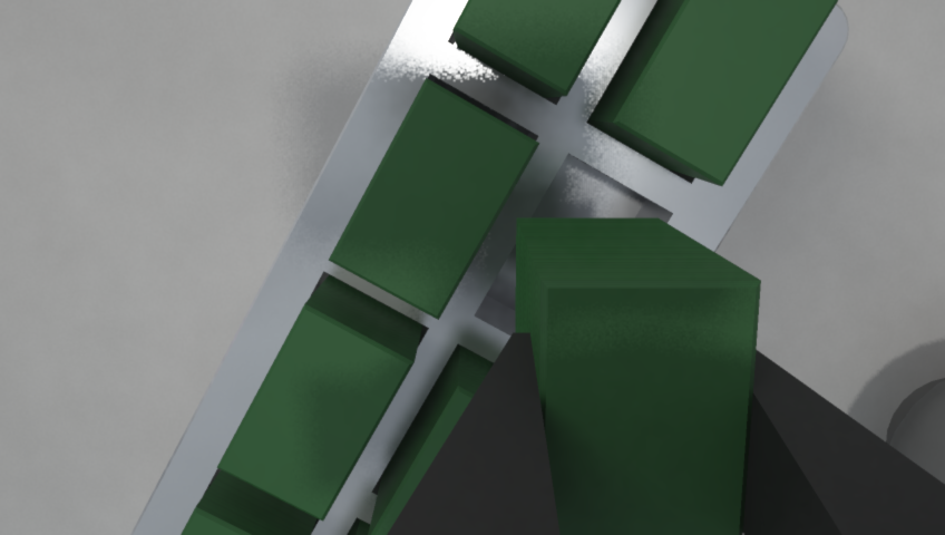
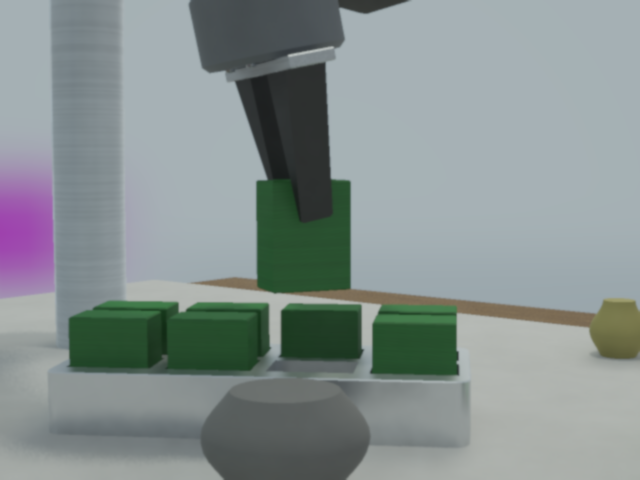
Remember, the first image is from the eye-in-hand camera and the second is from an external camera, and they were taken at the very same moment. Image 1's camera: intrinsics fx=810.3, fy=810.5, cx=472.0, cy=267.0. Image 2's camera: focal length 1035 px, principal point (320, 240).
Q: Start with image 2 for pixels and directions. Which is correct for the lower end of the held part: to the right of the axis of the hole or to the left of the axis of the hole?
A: Left
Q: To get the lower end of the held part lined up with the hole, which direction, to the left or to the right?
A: Right
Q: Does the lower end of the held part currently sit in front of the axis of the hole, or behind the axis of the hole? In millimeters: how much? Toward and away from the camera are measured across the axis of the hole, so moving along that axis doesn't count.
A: Behind, 1.1 mm
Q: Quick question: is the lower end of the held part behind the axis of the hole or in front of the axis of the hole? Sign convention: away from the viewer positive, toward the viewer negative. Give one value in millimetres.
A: 1.1
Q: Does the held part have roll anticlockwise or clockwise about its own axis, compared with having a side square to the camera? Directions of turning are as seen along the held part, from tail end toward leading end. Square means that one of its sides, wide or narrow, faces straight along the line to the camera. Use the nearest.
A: Anticlockwise
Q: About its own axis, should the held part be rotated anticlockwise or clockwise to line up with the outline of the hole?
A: Clockwise
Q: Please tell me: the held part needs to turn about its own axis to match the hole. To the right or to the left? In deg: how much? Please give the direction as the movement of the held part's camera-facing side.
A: Left, 29°
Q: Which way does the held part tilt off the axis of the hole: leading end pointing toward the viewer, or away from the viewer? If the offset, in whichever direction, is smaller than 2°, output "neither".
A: neither
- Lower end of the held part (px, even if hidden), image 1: (583, 326)
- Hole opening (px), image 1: (572, 265)
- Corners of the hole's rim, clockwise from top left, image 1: (568, 153), (673, 213), (576, 371), (473, 315)
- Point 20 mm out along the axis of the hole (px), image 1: (583, 283)
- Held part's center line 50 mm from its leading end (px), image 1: (635, 430)
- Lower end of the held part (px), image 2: (303, 288)
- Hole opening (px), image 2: (313, 366)
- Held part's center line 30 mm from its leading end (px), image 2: (303, 230)
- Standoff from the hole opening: 40.3 mm
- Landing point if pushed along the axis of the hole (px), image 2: (304, 366)
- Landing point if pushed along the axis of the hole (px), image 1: (560, 281)
